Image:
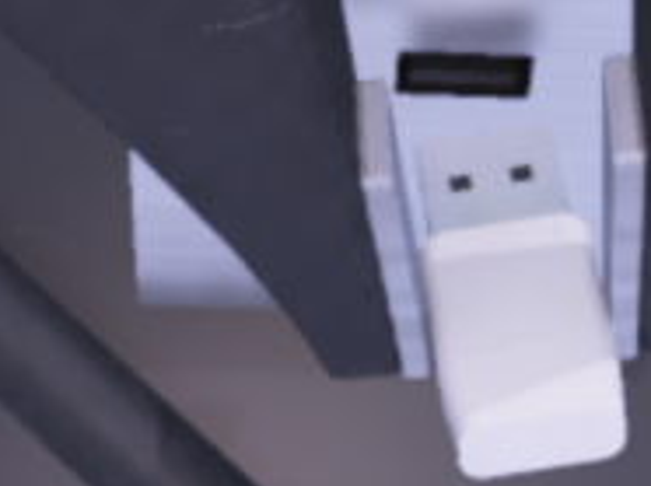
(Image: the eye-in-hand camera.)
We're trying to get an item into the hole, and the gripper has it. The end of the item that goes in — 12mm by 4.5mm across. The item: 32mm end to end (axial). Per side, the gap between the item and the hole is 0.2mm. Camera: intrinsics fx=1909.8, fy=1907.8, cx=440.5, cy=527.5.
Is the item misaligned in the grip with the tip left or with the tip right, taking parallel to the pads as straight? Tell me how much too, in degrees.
Left, 5°
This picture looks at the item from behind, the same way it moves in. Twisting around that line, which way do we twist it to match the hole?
Clockwise.
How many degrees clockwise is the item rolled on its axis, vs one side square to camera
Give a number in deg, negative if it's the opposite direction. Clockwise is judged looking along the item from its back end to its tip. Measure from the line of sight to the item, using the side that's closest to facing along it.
4
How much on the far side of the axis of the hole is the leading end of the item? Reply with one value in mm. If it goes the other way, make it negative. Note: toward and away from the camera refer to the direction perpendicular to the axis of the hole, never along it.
2
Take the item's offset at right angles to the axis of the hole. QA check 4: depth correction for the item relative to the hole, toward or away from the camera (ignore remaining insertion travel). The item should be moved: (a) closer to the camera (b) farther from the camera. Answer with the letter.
a
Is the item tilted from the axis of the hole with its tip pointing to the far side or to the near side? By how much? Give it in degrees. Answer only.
Near side, 7°
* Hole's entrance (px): (464, 75)
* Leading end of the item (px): (483, 148)
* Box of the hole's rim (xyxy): [393, 49, 535, 100]
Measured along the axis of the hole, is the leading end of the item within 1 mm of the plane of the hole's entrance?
No
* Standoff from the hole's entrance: 8 mm
